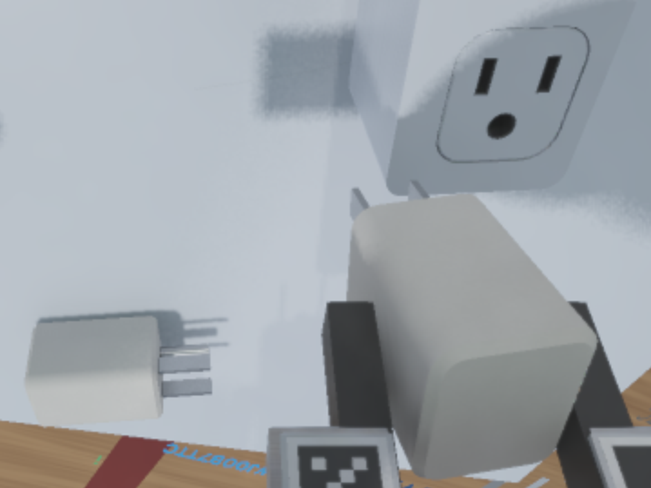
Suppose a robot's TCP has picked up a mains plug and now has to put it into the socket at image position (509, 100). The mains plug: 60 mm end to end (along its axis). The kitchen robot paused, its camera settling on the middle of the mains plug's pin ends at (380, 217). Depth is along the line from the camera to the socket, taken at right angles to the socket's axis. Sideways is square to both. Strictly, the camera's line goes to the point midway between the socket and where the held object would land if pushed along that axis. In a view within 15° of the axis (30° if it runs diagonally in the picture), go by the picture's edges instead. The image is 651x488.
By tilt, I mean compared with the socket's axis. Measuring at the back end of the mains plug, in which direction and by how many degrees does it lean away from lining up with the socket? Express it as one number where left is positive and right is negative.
-8°
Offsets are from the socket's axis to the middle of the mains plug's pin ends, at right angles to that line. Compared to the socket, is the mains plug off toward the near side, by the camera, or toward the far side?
Toward the far side, 5.0 mm.
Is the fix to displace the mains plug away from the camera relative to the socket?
No
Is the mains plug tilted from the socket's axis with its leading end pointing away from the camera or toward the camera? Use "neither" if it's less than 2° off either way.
Away
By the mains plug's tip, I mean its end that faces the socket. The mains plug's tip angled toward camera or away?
away
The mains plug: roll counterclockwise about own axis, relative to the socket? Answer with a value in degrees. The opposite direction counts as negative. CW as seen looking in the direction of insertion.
2
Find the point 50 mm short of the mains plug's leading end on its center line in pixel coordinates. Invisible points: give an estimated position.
(476, 373)
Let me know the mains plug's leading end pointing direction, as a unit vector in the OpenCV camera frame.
[-0.16, -0.65, 0.74]
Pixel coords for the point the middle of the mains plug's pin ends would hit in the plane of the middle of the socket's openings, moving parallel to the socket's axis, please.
(372, 196)
